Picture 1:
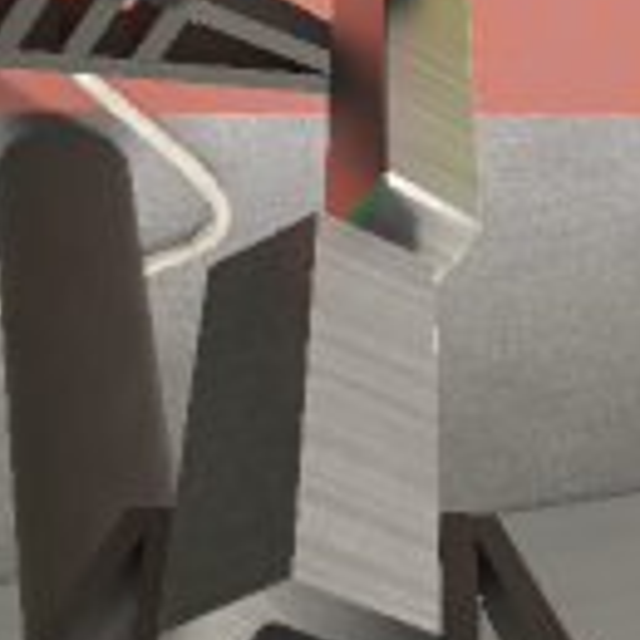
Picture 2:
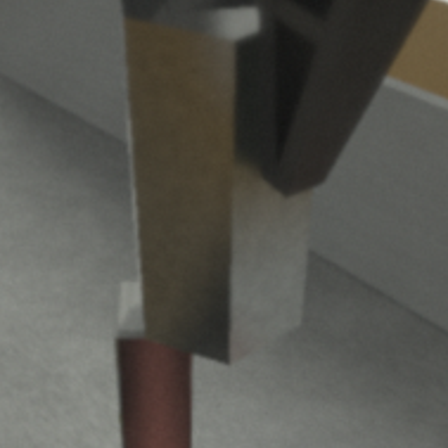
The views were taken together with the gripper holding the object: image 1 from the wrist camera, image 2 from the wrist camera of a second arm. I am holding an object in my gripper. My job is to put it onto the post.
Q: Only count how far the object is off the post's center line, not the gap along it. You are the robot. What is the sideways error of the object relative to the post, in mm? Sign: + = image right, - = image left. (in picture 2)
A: +7.5 mm
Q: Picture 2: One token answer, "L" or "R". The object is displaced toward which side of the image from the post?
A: R
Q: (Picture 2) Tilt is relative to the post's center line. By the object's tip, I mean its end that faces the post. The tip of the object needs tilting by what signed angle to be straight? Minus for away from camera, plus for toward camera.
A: +2°
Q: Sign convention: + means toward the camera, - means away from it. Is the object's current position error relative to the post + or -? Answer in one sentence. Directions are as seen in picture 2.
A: The error is +.
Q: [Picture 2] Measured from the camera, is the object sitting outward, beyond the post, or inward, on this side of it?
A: Inward
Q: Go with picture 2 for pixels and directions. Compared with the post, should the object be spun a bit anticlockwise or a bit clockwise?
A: clockwise
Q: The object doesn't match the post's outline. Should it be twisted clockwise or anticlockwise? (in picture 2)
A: clockwise
